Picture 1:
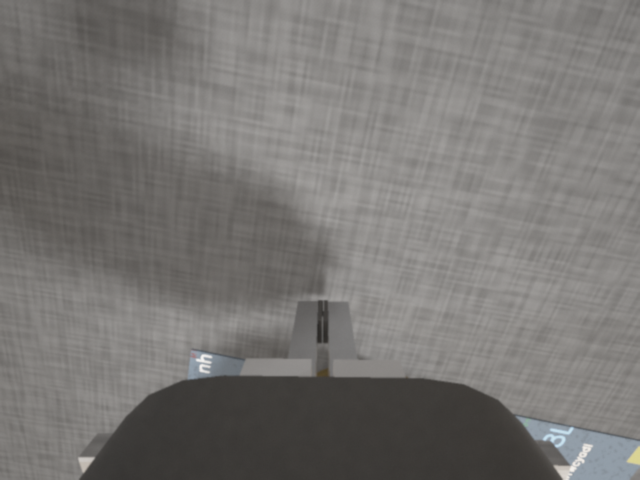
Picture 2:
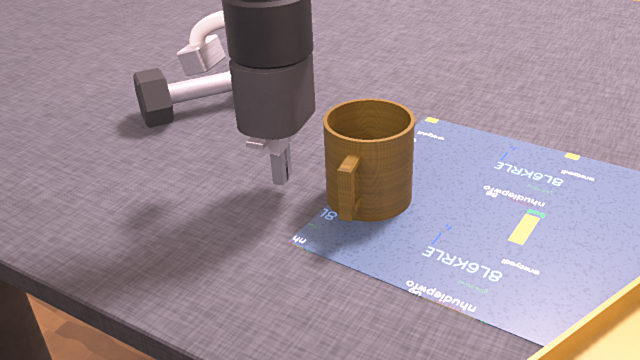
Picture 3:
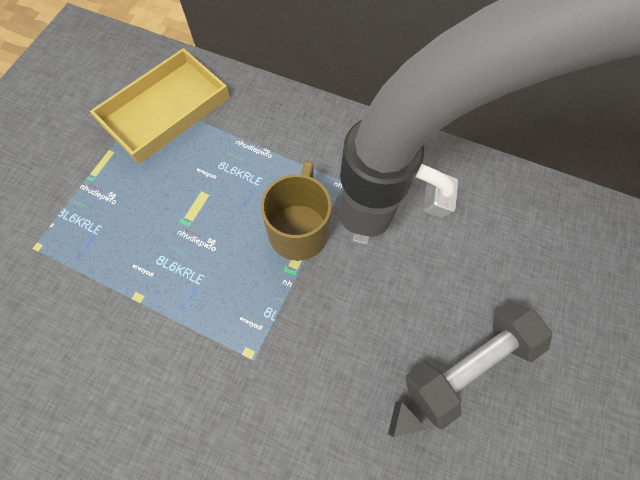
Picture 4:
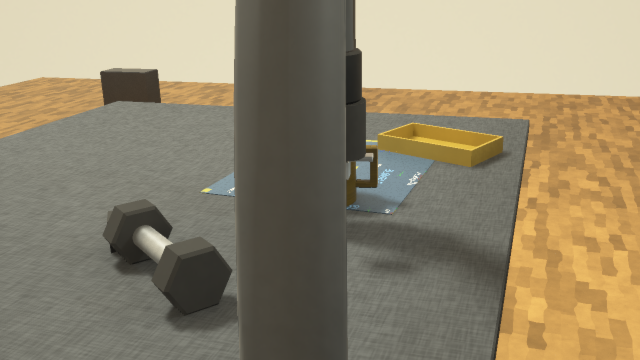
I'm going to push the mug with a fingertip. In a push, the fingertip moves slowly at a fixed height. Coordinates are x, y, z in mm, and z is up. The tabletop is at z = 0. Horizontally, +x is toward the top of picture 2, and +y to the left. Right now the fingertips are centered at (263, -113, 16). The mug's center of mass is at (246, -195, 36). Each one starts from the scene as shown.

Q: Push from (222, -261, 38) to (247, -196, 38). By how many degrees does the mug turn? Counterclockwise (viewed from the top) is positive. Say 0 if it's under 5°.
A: 0

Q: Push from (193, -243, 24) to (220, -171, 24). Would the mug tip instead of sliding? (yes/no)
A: no

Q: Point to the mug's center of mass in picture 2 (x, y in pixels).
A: (367, 168)

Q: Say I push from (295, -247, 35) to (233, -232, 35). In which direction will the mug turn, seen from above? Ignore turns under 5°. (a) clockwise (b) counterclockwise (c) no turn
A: a

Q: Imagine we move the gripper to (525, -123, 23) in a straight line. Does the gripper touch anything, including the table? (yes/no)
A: yes

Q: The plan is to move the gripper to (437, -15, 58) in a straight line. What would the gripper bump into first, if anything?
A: Nothing

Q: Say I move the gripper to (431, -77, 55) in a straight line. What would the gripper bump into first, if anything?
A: Nothing

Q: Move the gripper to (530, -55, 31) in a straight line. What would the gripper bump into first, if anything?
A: The dumbbell

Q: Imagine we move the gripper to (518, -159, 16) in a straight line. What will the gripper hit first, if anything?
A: Nothing
